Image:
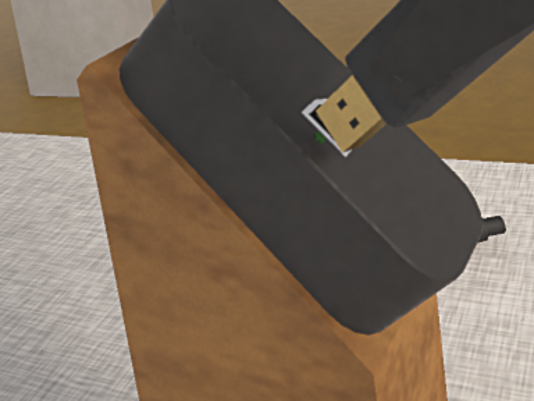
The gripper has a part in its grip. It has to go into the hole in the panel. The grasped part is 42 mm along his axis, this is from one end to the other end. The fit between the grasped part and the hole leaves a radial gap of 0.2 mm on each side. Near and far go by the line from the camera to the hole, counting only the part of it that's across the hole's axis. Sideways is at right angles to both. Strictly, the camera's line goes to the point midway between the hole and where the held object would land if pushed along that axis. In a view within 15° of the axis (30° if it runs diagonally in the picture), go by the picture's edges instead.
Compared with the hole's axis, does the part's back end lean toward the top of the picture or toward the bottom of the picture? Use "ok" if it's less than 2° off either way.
ok

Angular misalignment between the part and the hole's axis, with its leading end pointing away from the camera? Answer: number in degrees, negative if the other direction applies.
+7.5

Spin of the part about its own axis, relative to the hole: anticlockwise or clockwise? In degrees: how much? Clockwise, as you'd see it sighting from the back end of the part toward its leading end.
18.7° clockwise

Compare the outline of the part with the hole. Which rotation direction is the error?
Clockwise

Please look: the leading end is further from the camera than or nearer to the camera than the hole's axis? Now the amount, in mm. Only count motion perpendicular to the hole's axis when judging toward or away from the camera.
9 mm nearer

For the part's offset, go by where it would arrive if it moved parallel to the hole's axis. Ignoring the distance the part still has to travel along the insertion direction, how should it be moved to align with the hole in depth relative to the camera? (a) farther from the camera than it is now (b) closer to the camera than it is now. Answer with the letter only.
a

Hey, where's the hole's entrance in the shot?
(334, 123)

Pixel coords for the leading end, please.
(343, 127)

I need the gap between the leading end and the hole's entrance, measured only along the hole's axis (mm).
7

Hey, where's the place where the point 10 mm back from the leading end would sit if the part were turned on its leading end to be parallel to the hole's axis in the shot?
(381, 90)

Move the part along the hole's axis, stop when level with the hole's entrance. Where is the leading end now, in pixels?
(319, 150)
